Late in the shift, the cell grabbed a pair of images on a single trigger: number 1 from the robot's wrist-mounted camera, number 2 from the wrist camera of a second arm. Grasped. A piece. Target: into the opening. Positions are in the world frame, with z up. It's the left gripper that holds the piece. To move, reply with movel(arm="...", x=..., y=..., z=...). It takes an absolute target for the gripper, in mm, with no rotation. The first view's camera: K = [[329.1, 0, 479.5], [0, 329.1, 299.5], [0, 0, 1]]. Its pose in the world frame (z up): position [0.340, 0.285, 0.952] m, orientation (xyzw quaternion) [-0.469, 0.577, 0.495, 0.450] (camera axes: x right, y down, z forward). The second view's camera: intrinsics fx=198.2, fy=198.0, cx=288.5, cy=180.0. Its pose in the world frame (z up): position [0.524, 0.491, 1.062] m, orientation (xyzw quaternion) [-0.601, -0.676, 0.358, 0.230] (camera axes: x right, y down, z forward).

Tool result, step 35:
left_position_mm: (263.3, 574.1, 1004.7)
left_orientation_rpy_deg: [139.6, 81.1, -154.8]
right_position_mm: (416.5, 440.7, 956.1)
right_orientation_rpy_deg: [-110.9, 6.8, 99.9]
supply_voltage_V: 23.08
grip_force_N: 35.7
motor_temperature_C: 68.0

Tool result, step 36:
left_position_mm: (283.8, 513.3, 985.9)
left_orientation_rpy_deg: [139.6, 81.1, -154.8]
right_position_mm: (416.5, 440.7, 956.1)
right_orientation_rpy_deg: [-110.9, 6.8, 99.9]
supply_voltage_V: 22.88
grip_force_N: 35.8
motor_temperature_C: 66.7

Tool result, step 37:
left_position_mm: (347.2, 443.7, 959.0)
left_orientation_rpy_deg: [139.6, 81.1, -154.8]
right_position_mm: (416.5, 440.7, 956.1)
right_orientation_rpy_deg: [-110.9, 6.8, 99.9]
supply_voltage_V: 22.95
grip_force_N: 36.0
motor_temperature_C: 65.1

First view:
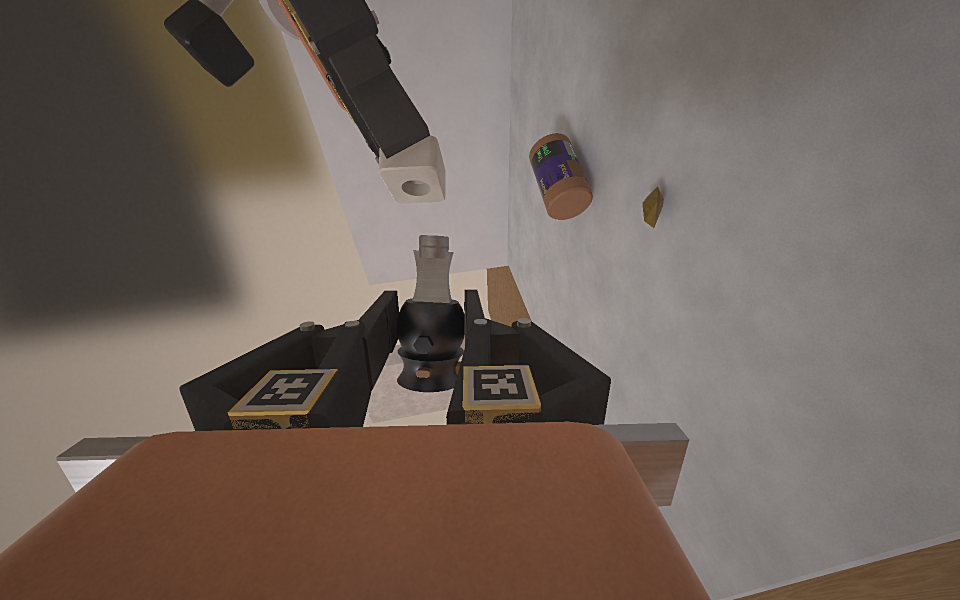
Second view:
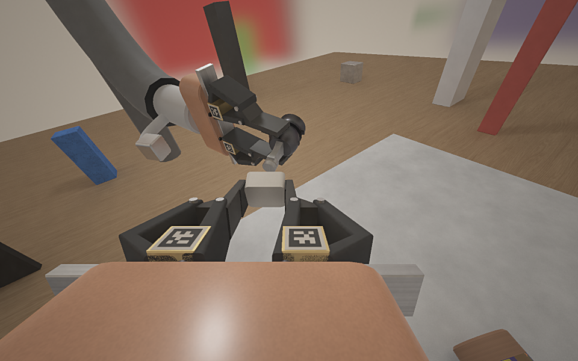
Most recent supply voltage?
22.95 V

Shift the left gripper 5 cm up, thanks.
movel(arm="left", x=347.2, y=443.7, z=1009.0)

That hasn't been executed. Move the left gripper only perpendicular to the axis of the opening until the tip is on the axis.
movel(arm="left", x=348.0, y=447.4, z=967.9)
